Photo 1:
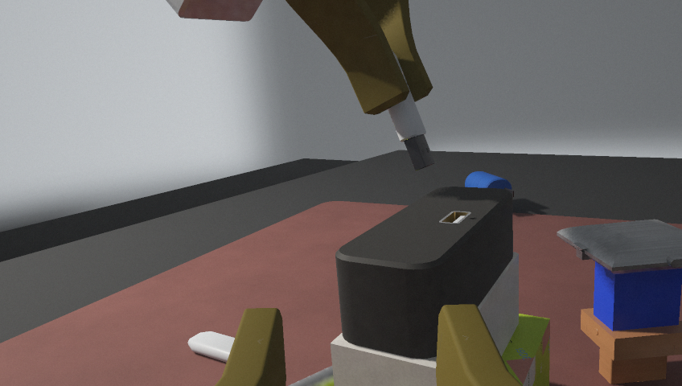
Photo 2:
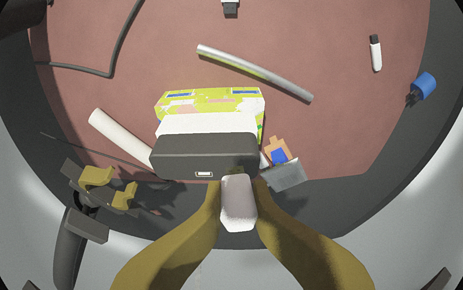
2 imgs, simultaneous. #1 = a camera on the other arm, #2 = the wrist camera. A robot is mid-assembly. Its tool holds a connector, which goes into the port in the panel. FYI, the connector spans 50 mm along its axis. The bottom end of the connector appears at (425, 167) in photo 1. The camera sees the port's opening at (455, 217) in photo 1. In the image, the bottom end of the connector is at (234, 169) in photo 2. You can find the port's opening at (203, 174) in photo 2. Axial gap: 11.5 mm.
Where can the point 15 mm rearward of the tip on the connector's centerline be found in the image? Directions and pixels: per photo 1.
(411, 130)

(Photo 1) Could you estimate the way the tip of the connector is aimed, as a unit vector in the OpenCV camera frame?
[0.37, 0.93, 0.00]

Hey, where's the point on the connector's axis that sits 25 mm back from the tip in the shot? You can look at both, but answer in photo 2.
(236, 192)

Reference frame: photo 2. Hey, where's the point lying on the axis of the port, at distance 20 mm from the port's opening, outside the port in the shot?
(201, 195)

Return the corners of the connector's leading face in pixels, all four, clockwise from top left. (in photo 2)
(225, 167), (243, 165), (243, 171), (226, 173)

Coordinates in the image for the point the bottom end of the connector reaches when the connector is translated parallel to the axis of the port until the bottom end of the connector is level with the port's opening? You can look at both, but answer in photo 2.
(234, 156)

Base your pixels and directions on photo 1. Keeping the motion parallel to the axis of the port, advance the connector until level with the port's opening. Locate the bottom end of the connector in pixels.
(426, 196)

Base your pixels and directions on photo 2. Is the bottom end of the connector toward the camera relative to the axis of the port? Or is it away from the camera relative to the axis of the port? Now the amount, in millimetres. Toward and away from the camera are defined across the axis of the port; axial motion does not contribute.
22.4 mm toward

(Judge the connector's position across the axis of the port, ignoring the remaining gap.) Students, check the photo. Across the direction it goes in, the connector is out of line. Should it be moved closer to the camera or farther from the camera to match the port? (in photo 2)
Farther

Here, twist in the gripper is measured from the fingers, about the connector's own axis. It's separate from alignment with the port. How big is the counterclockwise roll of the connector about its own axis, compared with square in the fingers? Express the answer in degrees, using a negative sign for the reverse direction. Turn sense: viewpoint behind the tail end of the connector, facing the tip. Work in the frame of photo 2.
5.6

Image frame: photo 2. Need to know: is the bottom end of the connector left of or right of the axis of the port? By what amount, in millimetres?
22.1 mm right

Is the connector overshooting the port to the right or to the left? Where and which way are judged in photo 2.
right

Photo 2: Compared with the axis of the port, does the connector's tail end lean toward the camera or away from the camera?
toward

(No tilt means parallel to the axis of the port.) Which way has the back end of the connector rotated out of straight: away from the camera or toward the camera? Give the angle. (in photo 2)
Toward the camera, 21.0°

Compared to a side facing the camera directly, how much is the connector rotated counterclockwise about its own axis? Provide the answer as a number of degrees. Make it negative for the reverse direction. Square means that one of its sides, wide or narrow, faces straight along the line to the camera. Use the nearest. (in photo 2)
1.4
